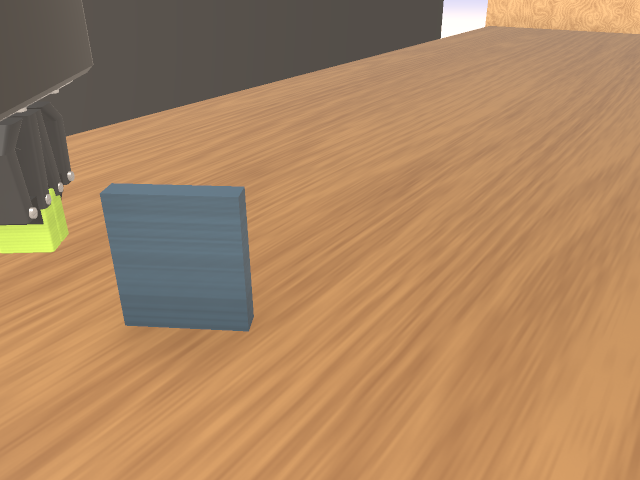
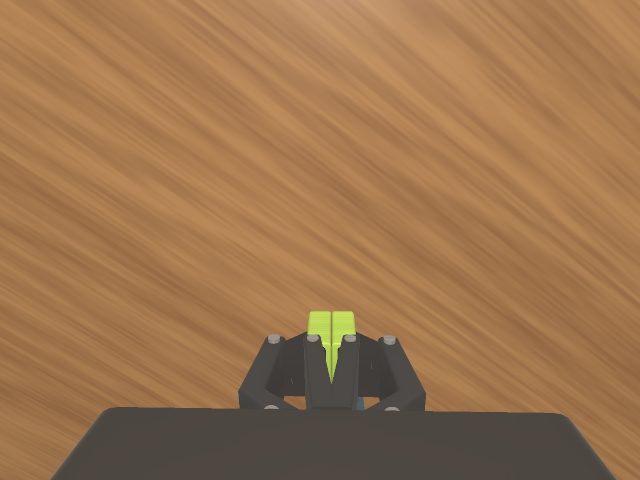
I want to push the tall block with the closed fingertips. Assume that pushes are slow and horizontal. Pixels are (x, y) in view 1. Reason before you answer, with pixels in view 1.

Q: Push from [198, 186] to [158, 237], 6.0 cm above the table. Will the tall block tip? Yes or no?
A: Center of mass: [182, 259]
The push is 6.0 cm up, and the edge of the base is 0.7 cm past the center of mass.
Tipping takes table friction over about 0.1, and most tables have more.
Answer: Yes
